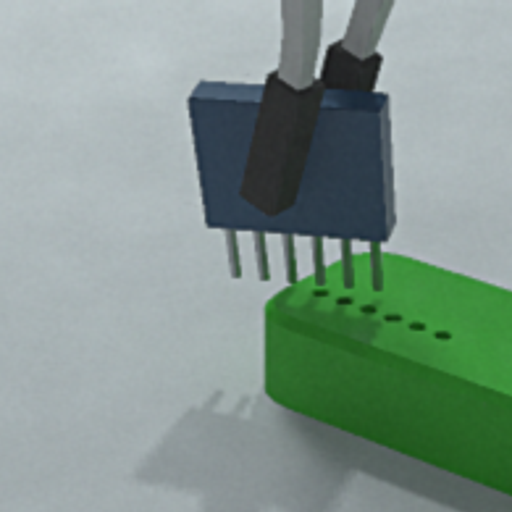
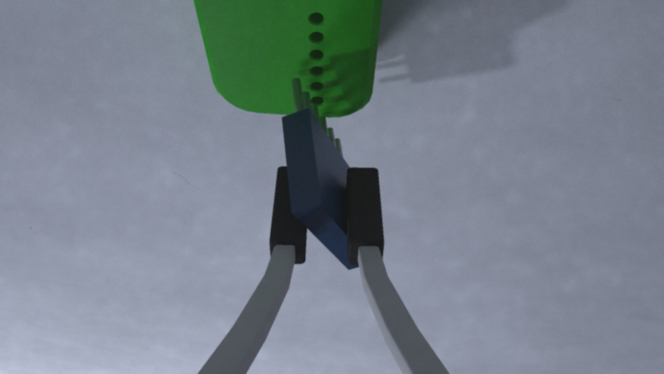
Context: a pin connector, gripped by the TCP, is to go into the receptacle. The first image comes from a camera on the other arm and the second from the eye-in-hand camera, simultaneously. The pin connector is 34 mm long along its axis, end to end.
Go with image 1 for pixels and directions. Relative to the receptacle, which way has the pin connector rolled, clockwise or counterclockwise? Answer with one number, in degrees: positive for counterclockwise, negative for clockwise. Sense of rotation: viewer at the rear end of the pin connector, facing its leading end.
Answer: +21.7

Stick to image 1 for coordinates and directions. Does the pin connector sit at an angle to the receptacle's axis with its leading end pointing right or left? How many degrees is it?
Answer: right, 5.9°

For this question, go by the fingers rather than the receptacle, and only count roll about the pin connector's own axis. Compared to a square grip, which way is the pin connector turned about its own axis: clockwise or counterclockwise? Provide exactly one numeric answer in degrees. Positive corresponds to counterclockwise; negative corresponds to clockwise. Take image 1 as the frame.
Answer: +21.8

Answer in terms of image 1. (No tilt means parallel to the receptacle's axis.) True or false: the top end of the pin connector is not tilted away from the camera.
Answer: True

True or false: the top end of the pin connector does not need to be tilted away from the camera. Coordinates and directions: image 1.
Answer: False

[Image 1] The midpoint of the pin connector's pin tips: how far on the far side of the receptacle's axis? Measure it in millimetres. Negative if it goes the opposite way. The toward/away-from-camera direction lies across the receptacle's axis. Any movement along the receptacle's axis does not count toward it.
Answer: +9.1
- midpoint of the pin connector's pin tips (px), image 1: x=306, y=282
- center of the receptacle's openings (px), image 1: x=380, y=313
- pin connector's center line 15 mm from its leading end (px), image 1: x=298, y=203
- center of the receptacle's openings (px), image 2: x=317, y=63
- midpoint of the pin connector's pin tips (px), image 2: x=317, y=112
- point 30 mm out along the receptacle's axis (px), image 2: x=303, y=183
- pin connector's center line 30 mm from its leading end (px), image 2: x=333, y=224
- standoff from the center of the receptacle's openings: 1.1 mm
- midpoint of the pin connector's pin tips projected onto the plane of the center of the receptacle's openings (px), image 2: x=318, y=109
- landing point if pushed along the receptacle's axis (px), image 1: x=306, y=288

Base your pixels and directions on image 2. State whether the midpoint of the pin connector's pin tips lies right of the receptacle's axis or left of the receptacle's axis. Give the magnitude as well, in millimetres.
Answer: right, 1.3 mm

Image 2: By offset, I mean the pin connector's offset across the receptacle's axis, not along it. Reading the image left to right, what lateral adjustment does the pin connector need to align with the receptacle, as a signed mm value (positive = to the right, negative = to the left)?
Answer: -1.3 mm

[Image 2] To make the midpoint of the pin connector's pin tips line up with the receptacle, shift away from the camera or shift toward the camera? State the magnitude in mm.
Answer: toward, 15.6 mm

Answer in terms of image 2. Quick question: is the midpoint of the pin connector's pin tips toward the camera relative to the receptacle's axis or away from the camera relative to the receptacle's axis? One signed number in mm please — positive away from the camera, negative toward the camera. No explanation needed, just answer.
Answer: +15.6

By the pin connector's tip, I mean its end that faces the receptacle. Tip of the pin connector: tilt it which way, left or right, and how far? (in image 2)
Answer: 11.2° to the right

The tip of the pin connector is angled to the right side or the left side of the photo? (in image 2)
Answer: It is angled to the left side.

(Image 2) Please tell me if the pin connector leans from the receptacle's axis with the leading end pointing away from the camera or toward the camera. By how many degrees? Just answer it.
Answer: away, 1.8°

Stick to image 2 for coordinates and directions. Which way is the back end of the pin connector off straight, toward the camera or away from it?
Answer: Toward the camera, by 1.8°.
